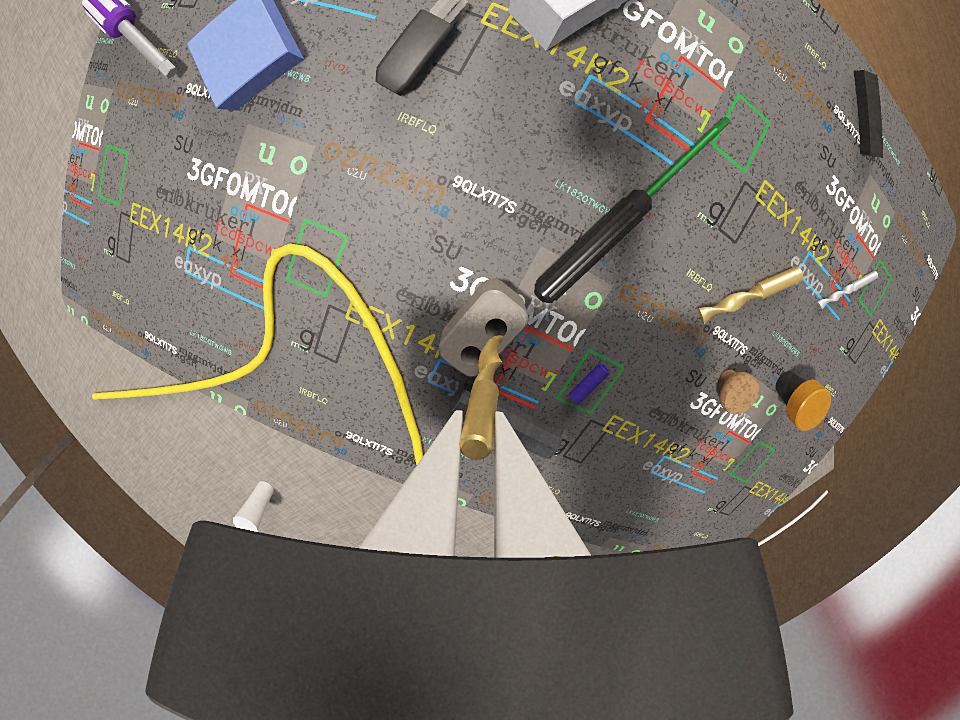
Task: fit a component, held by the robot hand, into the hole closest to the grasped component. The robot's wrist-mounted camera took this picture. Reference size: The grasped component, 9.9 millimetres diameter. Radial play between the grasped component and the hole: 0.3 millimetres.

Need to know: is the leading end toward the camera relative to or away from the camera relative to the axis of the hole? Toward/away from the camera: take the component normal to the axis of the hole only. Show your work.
Leading end at (493, 341), hole at (496, 328)
Gap along the axis ≈ 9.4 mm
Pushed straight in, it lands at (493, 333)
Its miss has a component of 4.6 px away from the camera
Scale that way ≈ 1.92 px/mm
Offset = 4.6 / 1.92 = 2.4 mm
=> away
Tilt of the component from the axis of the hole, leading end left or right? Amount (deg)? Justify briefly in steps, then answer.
Leading end at (493, 341)
50 mm back along its center line: (483, 401)
If it were straight, that would be at (496, 401)
The difference has a component of 12.7 px left
At about 2.85 px/mm, that's 12.7 / 2.85 = 4.5 mm
Its back end leans asin(4.5 / 50) = 5° that way, so its leading end points right
=> right, 5°
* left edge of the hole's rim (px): (485, 329)
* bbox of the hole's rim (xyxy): [485, 318, 507, 338]
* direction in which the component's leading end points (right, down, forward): [0.11, -0.47, 0.88]
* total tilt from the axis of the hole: 5°
